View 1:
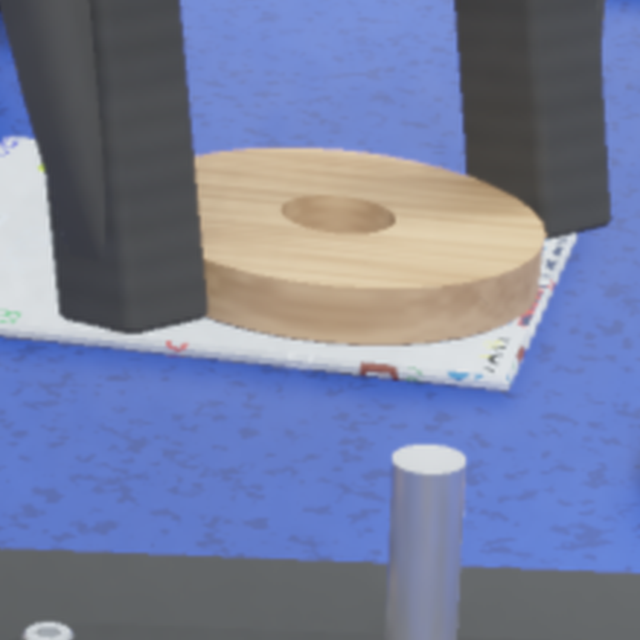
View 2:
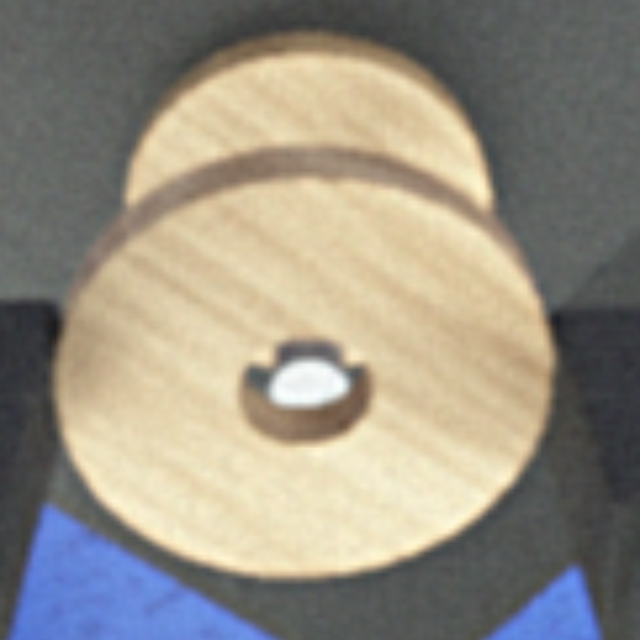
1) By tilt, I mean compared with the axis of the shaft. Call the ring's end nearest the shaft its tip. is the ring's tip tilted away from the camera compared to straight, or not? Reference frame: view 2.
no
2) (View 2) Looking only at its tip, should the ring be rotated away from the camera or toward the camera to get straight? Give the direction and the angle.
Away from the camera, 2°
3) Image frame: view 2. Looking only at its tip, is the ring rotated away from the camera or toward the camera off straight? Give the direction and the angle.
Toward the camera, 2°
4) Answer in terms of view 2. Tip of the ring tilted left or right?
Left
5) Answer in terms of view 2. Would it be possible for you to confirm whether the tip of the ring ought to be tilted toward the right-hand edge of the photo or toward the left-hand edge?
It ought to be tilted toward the right-hand edge.
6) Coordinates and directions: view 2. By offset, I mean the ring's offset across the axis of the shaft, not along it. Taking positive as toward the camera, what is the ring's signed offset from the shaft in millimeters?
+12.6 mm
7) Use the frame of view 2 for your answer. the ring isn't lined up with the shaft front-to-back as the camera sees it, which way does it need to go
back, away from the camera
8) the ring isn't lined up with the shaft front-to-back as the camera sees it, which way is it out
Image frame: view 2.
forward, toward the camera
